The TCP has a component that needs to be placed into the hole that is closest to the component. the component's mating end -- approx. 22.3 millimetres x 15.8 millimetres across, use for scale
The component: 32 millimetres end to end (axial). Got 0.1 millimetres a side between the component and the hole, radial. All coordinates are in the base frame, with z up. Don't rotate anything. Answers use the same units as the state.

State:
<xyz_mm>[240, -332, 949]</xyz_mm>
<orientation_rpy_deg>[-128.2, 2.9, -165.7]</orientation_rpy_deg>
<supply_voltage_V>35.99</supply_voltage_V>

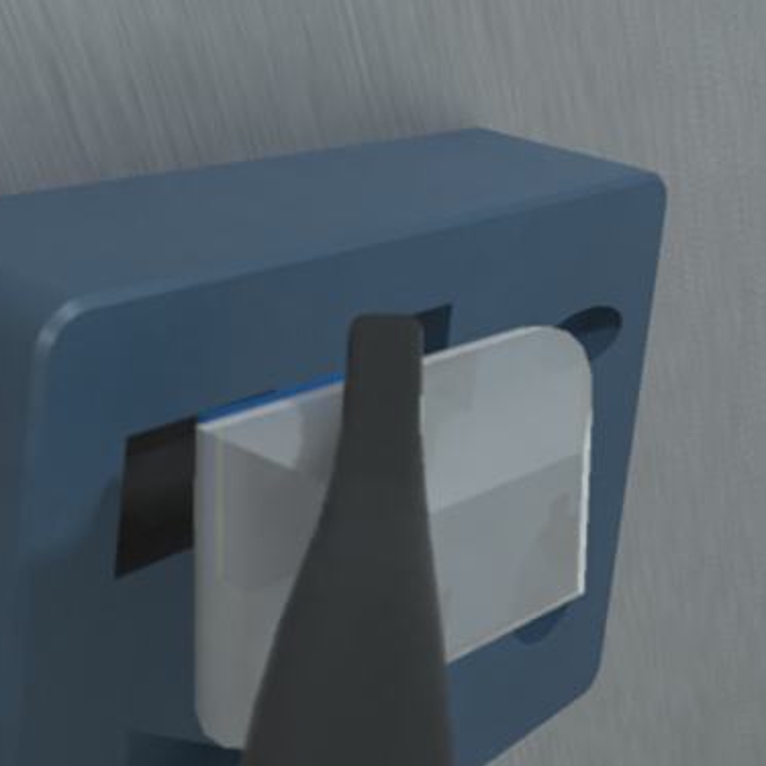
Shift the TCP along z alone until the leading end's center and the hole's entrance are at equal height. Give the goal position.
[240, -332, 938]

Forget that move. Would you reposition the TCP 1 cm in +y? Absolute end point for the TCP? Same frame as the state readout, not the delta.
[240, -322, 949]
